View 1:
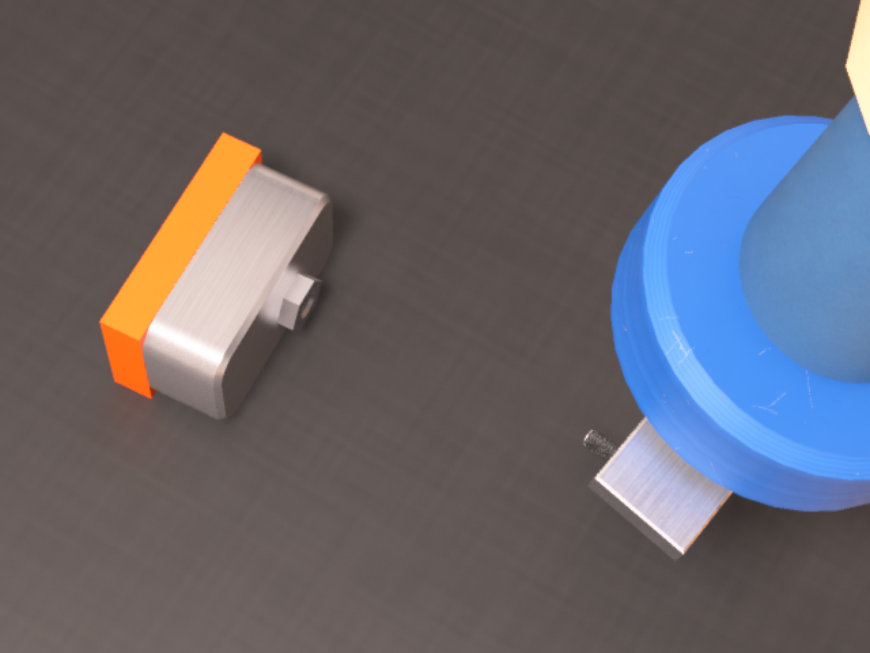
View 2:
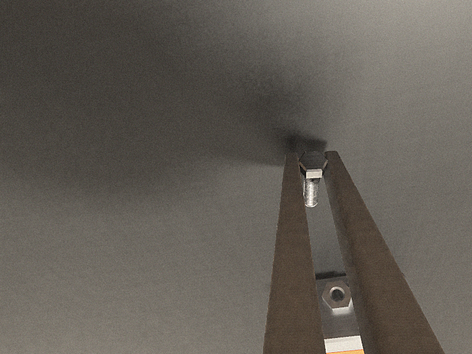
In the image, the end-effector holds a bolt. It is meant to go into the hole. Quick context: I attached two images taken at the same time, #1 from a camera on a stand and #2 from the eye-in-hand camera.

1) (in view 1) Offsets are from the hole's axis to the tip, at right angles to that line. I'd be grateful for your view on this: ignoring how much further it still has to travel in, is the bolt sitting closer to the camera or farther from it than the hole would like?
farther

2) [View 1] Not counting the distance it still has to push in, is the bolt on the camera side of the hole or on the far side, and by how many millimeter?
On the far side, 5.4 mm.

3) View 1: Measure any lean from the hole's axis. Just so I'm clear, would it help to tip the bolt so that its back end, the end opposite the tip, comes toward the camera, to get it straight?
No

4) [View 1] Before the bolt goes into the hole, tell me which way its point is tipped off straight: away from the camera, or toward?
Away

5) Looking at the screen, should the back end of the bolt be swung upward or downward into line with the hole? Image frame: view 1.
upward

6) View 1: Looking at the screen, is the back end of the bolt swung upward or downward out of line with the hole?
downward
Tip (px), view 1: x=587, y=437
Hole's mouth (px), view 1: x=307, y=305
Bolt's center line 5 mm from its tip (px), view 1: x=604, y=448
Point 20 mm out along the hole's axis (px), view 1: x=379, y=339
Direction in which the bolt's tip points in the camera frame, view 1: [-0.81, -0.52, 0.28]
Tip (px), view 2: x=310, y=201
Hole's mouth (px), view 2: x=337, y=294
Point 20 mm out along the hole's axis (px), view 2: x=333, y=278
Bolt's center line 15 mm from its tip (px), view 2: x=312, y=174
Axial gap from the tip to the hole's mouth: 76.4 mm
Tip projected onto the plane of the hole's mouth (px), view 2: x=330, y=285
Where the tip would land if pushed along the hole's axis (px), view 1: x=312, y=307

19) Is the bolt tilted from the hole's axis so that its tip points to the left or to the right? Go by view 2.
Left

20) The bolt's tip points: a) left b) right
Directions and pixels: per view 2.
a
